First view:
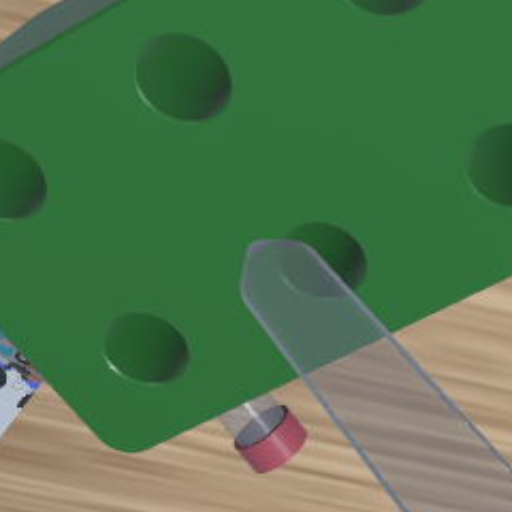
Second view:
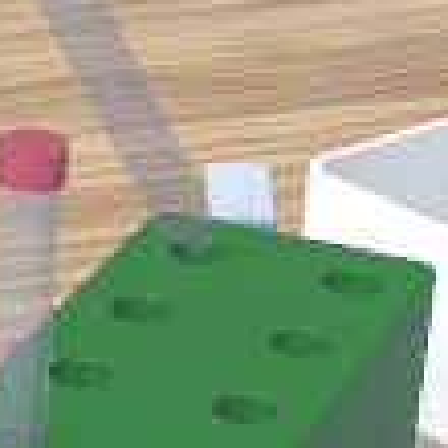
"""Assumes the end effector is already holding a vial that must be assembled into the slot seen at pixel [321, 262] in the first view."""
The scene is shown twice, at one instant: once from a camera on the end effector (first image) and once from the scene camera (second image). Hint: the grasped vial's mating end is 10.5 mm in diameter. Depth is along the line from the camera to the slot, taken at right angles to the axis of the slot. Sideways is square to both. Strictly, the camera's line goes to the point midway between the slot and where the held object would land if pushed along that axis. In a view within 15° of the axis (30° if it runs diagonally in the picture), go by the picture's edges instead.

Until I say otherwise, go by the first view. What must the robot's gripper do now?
Swing the vial's back end 28.0° left and 19.8° to the far side, pivoting on its leading end. Shift the vial 8.1 mm right and 8.1 mm to the far side. Then guide it straight in.
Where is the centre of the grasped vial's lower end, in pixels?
x=257, y=249
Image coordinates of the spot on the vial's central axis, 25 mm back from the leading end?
x=328, y=334
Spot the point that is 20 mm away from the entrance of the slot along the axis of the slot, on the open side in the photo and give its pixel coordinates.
x=284, y=339
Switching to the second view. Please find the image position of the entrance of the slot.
x=142, y=309
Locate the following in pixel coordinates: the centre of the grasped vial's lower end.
x=200, y=247
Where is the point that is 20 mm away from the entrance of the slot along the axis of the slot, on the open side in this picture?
x=150, y=212
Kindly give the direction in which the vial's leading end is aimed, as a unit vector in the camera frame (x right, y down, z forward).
[0.43, 0.59, 0.69]
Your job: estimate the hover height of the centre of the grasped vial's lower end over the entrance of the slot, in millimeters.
16.1 mm
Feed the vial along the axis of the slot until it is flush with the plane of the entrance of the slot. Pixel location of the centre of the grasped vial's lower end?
x=193, y=326
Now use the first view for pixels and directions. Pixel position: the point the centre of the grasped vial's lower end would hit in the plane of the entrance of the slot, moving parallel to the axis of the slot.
x=289, y=193
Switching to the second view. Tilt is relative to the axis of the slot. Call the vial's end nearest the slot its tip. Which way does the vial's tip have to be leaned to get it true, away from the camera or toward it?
Toward
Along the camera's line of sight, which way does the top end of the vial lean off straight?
Toward the camera
